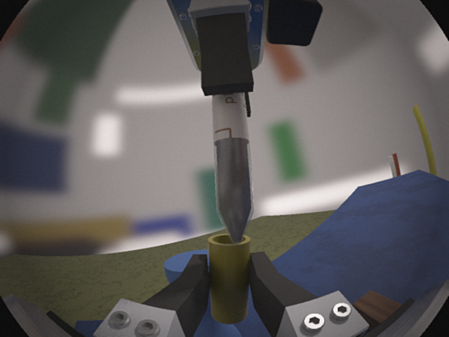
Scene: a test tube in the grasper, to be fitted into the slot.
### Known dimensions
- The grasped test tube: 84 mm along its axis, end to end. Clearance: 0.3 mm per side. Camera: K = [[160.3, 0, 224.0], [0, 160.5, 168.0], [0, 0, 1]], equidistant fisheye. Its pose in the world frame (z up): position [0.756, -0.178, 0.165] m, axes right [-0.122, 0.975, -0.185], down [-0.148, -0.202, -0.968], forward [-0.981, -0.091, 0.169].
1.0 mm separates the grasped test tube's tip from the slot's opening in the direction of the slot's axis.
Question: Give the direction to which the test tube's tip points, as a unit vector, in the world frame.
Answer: [-0.03, -0.14, -0.99]
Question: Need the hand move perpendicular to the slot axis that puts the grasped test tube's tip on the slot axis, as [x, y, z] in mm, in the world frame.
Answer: [-8.5, -4.0, 0.7]
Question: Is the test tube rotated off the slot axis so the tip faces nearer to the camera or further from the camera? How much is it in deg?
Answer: 1 deg further
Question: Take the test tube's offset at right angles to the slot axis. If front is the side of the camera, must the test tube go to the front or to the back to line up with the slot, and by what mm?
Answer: To the back, 8.8 mm.
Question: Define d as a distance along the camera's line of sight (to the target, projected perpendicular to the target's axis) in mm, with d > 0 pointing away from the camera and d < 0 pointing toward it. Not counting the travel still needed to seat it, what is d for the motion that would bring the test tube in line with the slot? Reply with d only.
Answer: 8.8
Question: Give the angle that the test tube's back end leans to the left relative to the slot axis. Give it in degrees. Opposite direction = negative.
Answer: 2
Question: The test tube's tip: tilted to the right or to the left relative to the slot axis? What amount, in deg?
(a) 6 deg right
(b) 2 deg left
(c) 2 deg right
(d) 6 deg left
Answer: c
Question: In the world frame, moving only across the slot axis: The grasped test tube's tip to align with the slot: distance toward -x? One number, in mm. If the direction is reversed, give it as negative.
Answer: 8.5
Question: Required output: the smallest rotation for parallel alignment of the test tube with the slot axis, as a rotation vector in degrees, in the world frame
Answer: [-2, -2, 0]
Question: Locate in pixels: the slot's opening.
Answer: (229, 238)
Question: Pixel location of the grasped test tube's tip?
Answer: (237, 242)
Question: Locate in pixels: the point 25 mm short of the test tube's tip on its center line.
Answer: (233, 182)
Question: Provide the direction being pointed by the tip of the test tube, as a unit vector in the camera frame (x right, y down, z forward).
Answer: [0.05, 0.99, -0.13]
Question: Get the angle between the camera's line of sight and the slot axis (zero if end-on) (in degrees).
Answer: 73
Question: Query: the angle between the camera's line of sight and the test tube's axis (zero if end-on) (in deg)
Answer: 71
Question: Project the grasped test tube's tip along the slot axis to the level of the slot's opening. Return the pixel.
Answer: (237, 244)
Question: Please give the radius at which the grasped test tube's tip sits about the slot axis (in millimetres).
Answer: 9.5
